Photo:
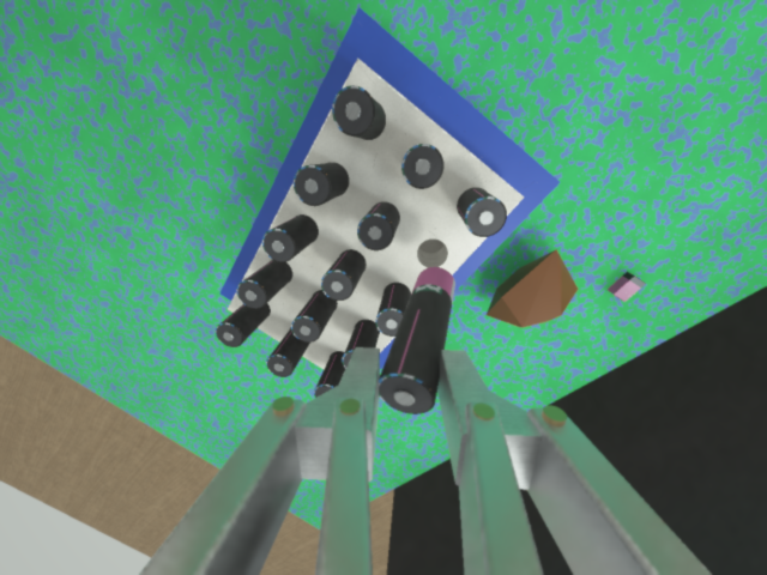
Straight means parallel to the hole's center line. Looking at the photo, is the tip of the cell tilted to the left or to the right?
To the right.
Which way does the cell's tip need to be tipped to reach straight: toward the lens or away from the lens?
Away from the lens, by 7°.
